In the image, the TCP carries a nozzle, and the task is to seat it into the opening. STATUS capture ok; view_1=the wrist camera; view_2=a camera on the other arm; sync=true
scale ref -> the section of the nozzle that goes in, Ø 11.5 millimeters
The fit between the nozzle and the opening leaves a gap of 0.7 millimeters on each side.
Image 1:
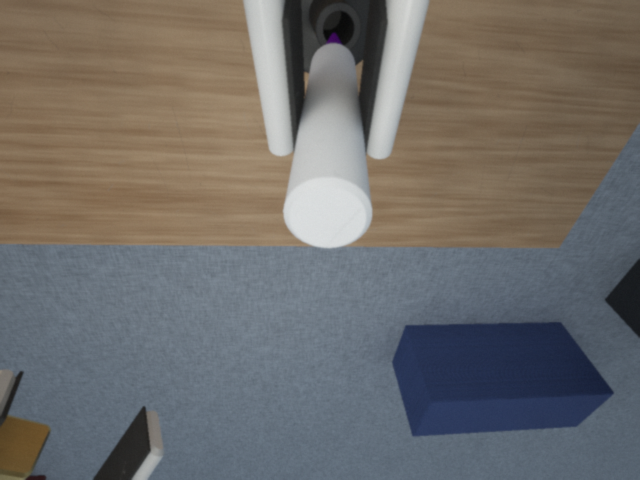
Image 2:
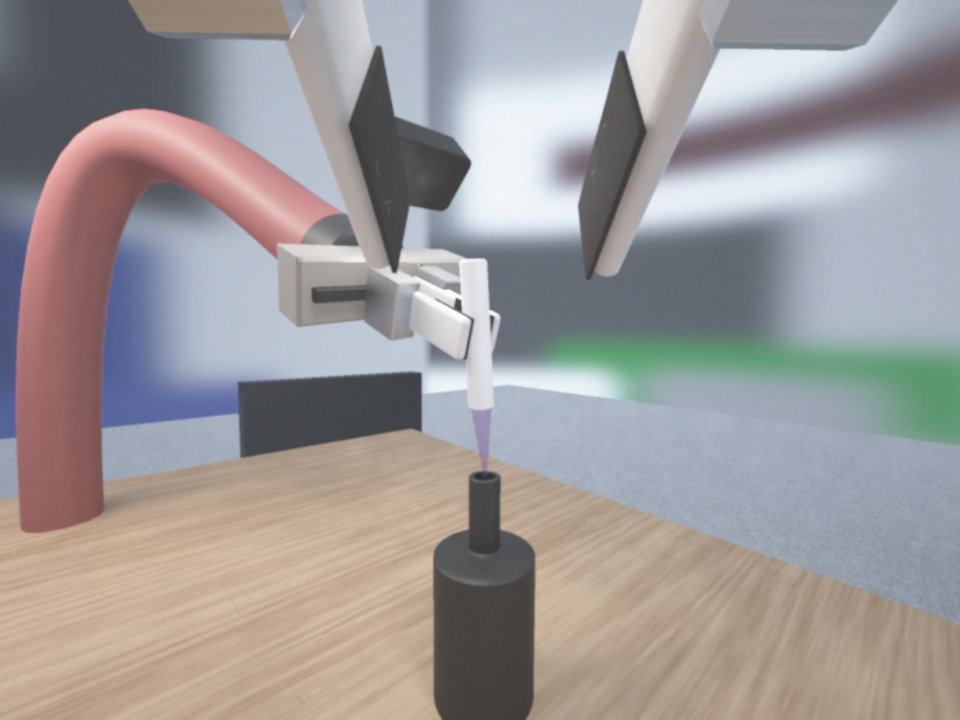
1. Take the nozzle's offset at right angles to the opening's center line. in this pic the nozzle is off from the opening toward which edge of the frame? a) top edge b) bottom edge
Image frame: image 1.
b
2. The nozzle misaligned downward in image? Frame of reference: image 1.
Yes
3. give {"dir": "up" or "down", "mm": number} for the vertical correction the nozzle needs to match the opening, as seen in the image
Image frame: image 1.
{"dir": "up", "mm": 2.2}
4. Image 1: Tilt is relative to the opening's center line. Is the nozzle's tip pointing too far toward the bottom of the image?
No
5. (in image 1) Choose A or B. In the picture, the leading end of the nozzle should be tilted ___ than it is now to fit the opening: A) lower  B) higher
A
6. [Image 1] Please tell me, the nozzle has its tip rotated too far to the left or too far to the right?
Too far to the right.
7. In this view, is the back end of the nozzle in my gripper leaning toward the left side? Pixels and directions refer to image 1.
Yes
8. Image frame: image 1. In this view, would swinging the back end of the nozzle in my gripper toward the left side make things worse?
Yes
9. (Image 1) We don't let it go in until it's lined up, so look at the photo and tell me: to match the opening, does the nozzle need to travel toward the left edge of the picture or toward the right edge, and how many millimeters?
Toward the right edge, 2.0 mm
